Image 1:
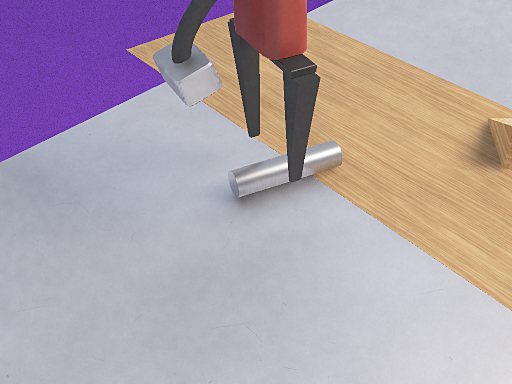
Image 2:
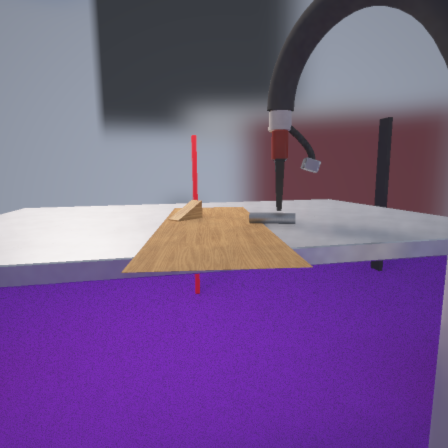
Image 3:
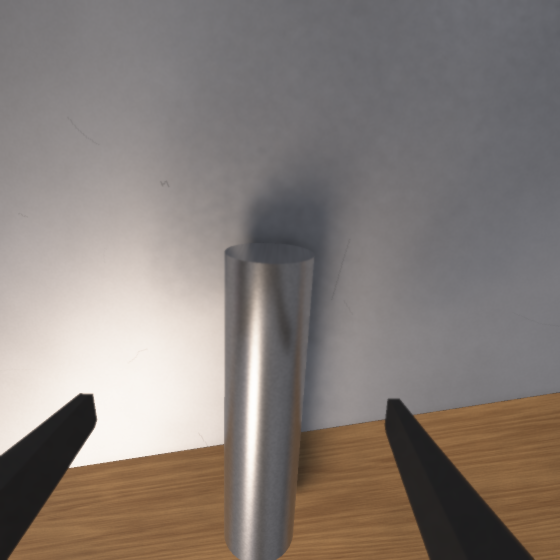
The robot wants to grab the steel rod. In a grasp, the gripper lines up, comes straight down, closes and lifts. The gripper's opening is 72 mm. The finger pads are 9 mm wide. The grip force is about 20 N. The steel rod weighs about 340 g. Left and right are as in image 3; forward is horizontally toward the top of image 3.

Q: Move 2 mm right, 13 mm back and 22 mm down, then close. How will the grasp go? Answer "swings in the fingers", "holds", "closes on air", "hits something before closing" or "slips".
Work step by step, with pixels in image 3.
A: Open fingertips: (142, 398) and (371, 402)
Their height above the table: 9 mm
Way in: clear.
The fingers overlap it by 15 mm from their tips.
Width at the pads: 24 mm
Once gripped, the pads press on it head-on.
Weight: about 340 g
Center of mass: (263, 408), 1 mm horizontally from the middle of where it's gripped
The pads can hold that.
Answer: holds

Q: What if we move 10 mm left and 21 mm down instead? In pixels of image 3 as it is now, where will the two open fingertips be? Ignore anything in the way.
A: (95, 361) and (334, 365)
